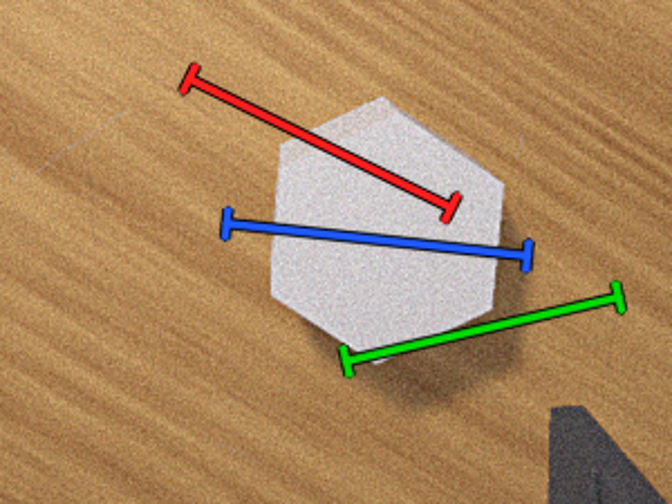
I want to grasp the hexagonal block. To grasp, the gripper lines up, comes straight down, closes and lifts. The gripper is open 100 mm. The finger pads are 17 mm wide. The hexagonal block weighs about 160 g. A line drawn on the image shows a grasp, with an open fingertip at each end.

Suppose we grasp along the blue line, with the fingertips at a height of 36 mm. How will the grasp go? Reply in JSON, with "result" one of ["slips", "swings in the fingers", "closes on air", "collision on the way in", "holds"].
{"result": "holds"}
